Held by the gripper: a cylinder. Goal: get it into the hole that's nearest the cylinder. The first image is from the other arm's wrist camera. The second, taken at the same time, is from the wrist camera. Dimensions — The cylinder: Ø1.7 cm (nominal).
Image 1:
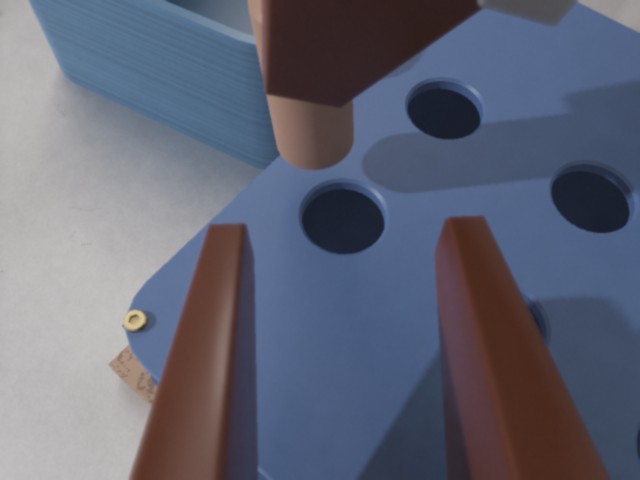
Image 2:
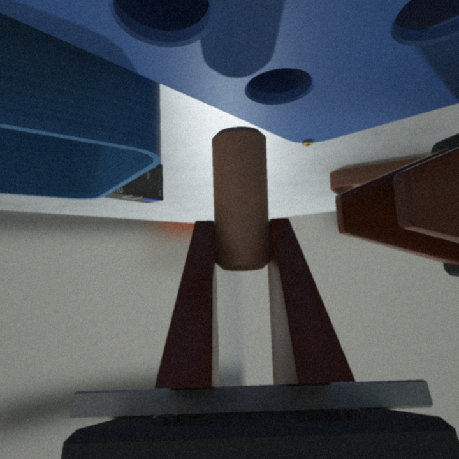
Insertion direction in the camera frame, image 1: [-0.02, 0.49, 0.87]
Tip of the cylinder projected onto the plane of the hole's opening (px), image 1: [315, 173]
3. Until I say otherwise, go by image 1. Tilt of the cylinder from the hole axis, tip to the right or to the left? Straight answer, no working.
Right
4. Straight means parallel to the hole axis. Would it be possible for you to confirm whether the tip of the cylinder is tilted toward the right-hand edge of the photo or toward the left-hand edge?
It is tilted toward the right-hand edge.
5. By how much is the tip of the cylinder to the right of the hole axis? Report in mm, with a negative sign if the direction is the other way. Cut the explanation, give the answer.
-7
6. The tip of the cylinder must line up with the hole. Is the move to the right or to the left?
Right
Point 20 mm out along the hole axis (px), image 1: [348, 163]
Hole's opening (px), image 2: [279, 88]
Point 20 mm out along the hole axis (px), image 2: [282, 153]
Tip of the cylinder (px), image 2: [238, 132]
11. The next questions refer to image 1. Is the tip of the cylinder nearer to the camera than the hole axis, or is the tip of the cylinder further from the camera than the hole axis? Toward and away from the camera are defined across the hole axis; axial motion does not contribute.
Further
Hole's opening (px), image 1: [343, 215]
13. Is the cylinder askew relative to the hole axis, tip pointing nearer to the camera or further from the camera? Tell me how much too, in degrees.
Further, 0.9°
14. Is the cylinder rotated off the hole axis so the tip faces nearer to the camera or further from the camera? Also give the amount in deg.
Further, 0.9°
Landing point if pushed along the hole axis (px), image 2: [237, 97]
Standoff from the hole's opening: 11 mm
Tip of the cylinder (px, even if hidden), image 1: [315, 143]
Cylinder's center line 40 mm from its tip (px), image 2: [242, 261]
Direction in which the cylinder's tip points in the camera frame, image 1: [0.06, 0.48, 0.88]
